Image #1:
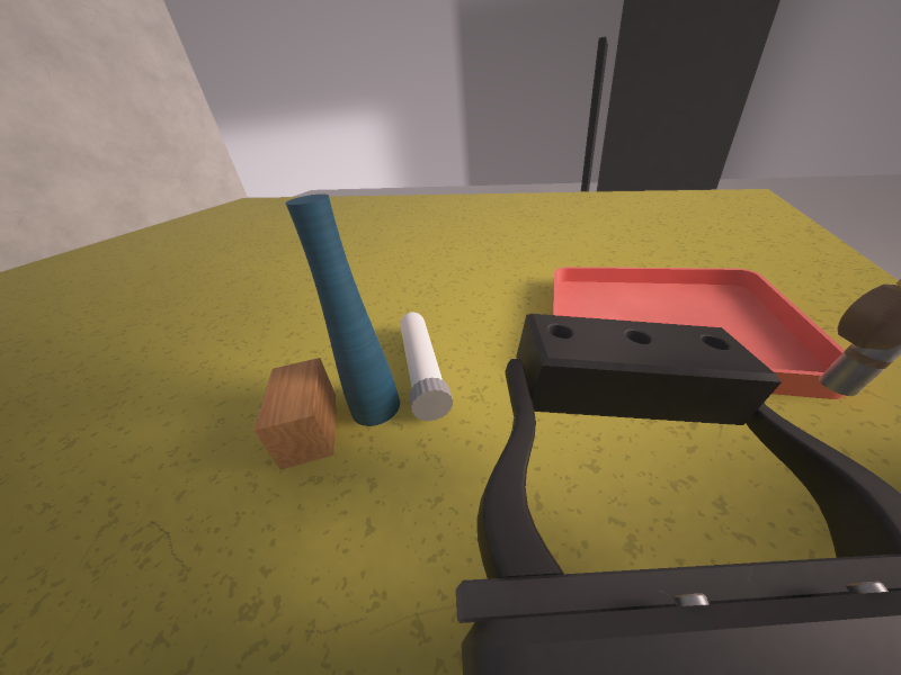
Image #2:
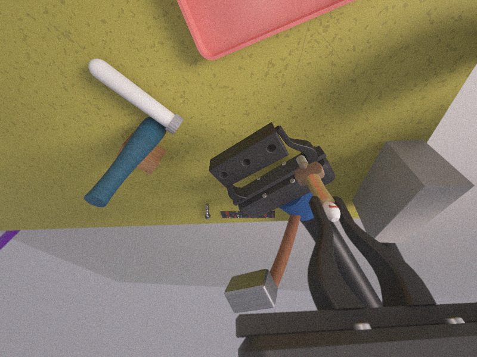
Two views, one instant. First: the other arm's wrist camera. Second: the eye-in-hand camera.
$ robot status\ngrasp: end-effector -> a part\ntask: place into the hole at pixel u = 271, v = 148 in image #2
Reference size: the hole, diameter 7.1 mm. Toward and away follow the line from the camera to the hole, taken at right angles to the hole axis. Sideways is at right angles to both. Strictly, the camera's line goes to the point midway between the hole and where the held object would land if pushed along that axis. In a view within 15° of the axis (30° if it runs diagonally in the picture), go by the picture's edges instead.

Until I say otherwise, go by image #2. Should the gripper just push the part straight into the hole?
Not yet. Shift the part 16 mm left and 20 mm closer to the camera. Then guide it straight in.
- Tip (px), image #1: (836, 386)
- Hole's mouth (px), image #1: (715, 342)
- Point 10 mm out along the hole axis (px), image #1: (734, 313)
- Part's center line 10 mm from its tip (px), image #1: (869, 354)
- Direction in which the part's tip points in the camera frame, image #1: [-0.07, 0.81, 0.58]
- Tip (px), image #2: (300, 158)
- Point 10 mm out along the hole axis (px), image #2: (274, 155)
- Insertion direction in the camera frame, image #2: [-0.06, -0.65, 0.76]
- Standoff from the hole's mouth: 3 mm
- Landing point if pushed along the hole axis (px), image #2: (299, 156)
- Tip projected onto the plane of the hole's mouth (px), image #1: (827, 395)
